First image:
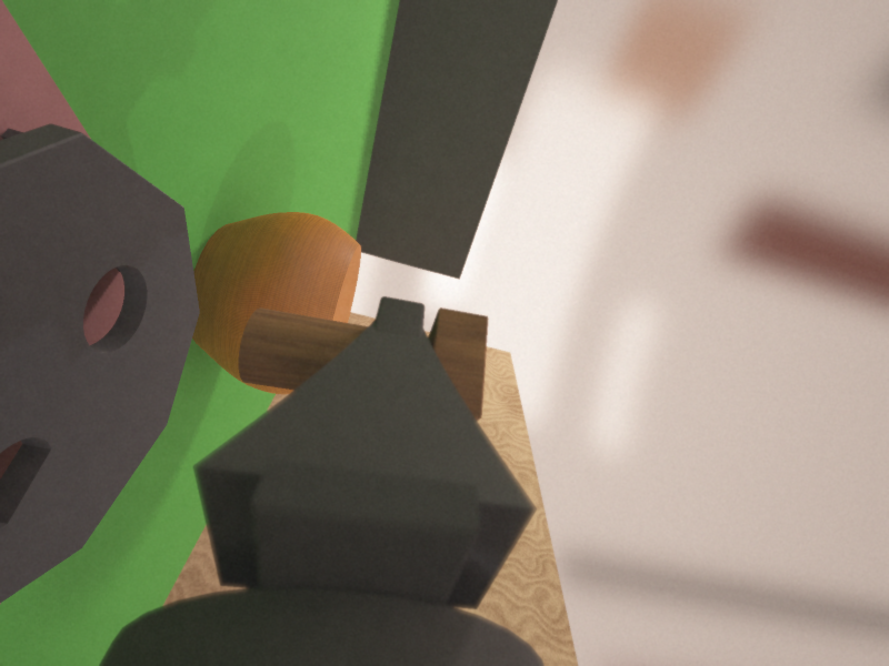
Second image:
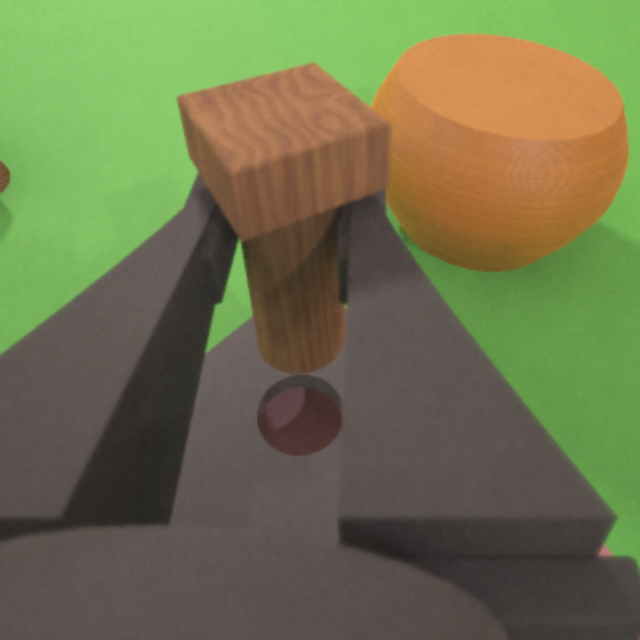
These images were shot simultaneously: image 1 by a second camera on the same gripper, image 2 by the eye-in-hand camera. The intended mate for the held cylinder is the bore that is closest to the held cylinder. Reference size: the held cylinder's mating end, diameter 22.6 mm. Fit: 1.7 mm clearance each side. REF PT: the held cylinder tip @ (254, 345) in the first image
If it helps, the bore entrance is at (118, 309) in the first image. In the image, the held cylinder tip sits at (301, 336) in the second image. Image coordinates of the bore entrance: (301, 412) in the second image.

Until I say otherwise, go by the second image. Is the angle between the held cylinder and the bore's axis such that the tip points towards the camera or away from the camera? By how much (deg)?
towards, 1°

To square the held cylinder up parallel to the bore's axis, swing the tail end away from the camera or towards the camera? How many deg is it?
towards, 1°

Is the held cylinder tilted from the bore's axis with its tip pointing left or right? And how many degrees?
right, 4°

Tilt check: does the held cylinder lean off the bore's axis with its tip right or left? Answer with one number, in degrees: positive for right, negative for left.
4

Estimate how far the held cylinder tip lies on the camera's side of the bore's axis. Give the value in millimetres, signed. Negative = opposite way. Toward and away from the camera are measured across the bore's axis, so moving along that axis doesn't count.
2

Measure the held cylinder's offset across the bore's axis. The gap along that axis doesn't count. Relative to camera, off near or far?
Near
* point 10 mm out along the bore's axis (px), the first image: (155, 317)
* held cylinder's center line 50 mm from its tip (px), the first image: (419, 371)
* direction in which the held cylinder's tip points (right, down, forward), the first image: [-0.98, -0.17, -0.12]
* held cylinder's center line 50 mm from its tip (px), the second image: (286, 179)
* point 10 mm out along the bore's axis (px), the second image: (301, 393)
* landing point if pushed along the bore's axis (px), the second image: (299, 419)
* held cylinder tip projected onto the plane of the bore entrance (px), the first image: (113, 312)

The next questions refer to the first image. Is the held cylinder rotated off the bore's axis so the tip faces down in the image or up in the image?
down

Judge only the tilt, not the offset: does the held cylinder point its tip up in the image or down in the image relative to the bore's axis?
down

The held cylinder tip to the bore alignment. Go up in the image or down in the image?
up
